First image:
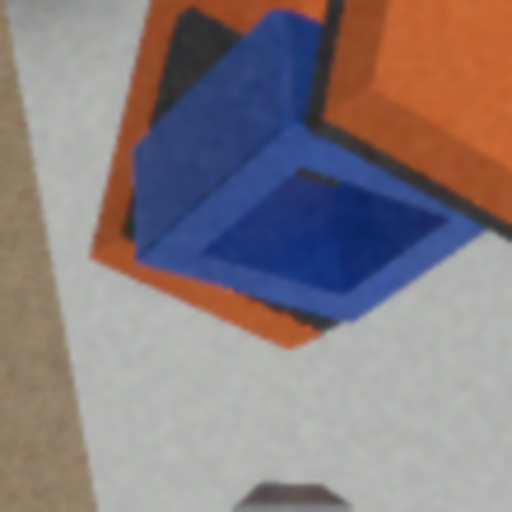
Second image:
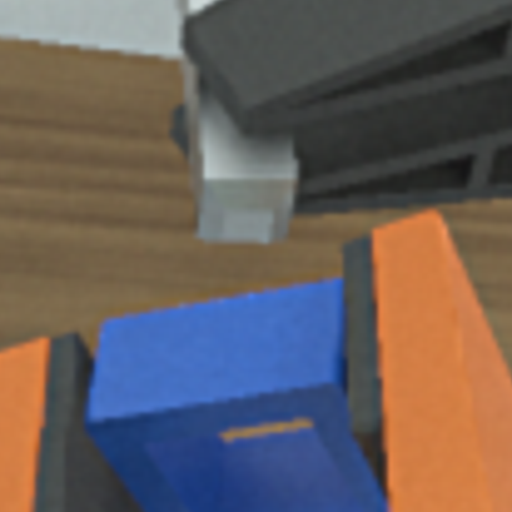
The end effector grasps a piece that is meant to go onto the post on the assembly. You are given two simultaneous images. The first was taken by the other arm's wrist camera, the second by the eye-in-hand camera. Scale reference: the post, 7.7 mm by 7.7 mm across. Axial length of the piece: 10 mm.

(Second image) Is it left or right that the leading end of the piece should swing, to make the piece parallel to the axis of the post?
Left
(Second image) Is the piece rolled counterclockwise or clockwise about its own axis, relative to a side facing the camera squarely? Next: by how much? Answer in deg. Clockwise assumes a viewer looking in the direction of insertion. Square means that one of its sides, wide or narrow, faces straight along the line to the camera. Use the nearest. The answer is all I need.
Counterclockwise, 26°
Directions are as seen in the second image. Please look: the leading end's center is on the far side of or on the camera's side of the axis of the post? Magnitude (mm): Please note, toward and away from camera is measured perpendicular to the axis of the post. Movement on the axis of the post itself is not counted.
Camera's side, 3.3 mm
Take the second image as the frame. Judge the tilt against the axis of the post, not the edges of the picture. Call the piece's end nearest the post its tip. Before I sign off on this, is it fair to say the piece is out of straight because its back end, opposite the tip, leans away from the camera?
No
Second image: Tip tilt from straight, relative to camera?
2° away from the camera.
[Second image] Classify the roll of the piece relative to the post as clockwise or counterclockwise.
Counterclockwise
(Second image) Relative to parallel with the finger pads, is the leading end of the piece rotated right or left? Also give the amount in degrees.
Right, 10°
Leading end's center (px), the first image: (323, 235)
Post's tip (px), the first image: (285, 489)
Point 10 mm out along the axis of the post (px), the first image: (281, 348)
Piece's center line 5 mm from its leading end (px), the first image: (318, 177)
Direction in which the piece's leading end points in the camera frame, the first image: [0.01, 0.94, -0.34]
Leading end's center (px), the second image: (270, 378)
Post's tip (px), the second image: (247, 226)
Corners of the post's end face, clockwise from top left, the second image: (226, 209), (274, 210), (268, 242), (221, 241)
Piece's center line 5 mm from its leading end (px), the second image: (263, 430)
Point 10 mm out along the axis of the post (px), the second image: (257, 320)
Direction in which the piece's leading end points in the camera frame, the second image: [0.10, -0.78, 0.61]
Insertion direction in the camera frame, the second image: [-0.08, -0.80, 0.60]
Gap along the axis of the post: 18.5 mm
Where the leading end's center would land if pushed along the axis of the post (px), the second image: (252, 199)
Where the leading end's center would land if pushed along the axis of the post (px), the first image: (334, 489)
